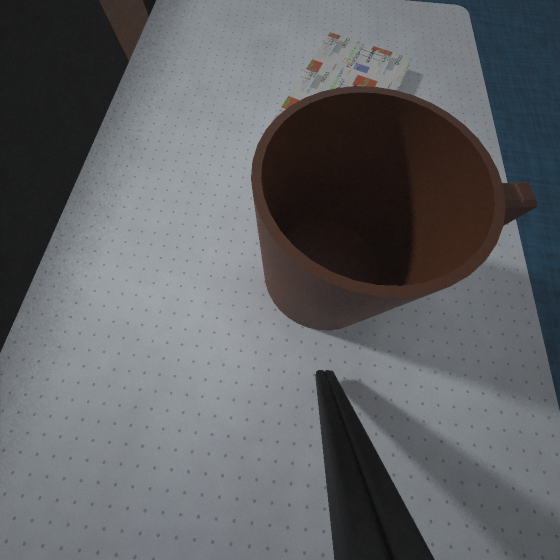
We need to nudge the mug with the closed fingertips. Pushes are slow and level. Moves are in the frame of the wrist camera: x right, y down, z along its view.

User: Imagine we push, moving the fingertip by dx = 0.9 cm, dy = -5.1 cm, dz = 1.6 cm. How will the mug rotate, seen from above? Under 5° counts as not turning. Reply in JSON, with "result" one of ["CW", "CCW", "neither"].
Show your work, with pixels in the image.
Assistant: The push goes from [324, 373] to [333, 289].
In the image, it goes mostly up.
The center of mass is at [346, 246]. Projected to the push's height, it's at [334, 264].
The push's line passes through the center of mass.
Pushing up, through the center of mass, slides it with almost no turn.
Answer: {"result": "neither"}
